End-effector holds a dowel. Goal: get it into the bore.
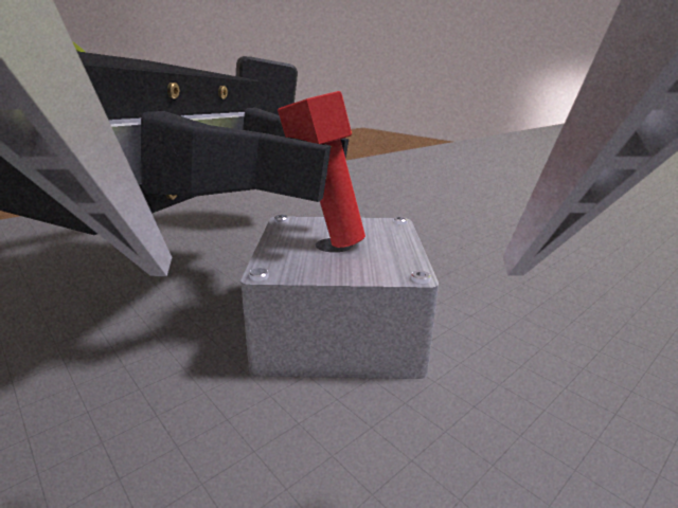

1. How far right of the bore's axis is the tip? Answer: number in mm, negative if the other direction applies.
6
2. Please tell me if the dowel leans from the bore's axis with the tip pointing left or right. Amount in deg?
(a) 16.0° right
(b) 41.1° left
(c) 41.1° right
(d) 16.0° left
a
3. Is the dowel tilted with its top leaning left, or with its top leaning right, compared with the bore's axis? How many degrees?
Left, 16.0°
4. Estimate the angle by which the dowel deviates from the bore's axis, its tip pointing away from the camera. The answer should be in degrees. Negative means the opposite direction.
-7.7
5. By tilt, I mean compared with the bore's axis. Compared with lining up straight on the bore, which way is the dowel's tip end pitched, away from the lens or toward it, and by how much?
Toward the lens, 7.7°
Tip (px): [349, 241]
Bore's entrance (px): [333, 244]
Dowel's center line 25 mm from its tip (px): [331, 178]
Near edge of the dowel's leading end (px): [348, 245]
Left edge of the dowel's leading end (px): [334, 245]
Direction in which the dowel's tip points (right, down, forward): [0.26, 0.93, 0.27]
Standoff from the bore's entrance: 2 mm
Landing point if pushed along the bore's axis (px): [349, 246]
